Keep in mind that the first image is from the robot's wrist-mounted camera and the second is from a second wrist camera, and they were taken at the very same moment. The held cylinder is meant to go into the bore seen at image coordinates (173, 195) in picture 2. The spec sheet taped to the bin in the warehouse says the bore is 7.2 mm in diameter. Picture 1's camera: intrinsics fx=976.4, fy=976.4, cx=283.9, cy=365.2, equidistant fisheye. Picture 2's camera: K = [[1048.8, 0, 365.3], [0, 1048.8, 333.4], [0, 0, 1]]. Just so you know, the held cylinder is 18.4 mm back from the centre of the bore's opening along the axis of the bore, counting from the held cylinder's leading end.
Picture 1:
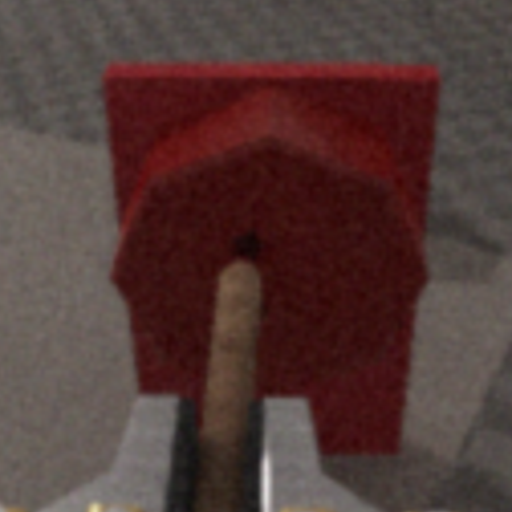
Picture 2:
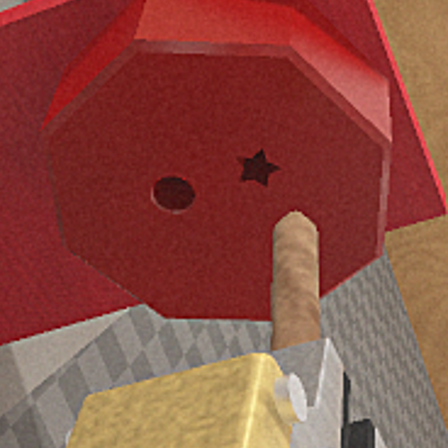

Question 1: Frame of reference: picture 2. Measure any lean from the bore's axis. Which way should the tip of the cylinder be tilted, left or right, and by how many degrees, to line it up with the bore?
Right, 2 degrees
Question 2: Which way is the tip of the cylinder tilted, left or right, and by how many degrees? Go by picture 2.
Left, 2 degrees
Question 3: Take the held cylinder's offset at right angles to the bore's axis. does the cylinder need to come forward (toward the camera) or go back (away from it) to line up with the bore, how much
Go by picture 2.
back, 12.3 mm
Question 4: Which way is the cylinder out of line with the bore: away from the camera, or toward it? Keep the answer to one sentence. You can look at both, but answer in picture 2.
It is out of line toward the camera.
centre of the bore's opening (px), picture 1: (249, 310)
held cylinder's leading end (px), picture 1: (241, 268)
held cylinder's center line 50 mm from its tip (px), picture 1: (221, 480)
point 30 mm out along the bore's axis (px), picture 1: (243, 415)
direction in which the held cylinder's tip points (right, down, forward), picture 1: [0.02, -0.63, 0.77]
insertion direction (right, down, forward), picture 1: [0.01, -0.66, 0.75]
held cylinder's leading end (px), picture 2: (295, 218)
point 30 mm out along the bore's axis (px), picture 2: (150, 308)
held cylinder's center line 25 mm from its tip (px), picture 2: (295, 322)
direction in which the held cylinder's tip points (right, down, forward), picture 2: [-0.05, -0.66, 0.75]
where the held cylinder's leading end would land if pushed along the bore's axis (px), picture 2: (298, 154)
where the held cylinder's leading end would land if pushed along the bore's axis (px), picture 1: (246, 210)
